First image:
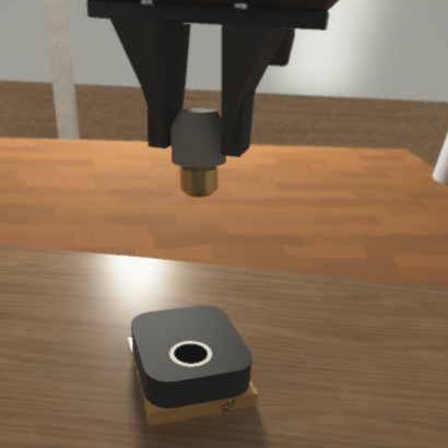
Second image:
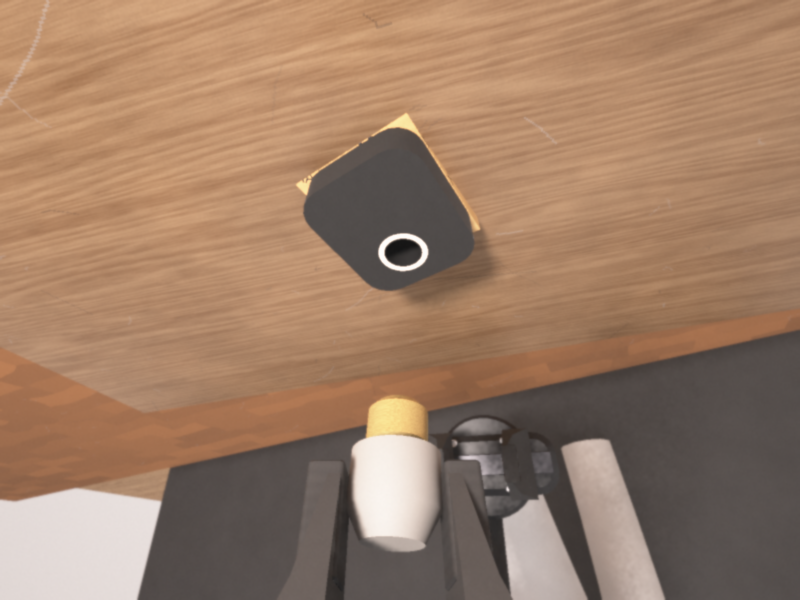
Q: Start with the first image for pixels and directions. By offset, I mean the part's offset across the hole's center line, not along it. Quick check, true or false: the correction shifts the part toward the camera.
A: True

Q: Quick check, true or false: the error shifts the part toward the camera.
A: False

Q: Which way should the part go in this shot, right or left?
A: It should go left.

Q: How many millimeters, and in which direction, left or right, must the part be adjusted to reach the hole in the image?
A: 1.7 mm, left

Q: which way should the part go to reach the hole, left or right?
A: left

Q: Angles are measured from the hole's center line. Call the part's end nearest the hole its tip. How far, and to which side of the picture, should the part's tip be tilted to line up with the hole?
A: 2° to the left

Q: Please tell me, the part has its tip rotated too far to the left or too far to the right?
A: Too far to the right.

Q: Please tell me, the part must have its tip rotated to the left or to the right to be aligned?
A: To the left.
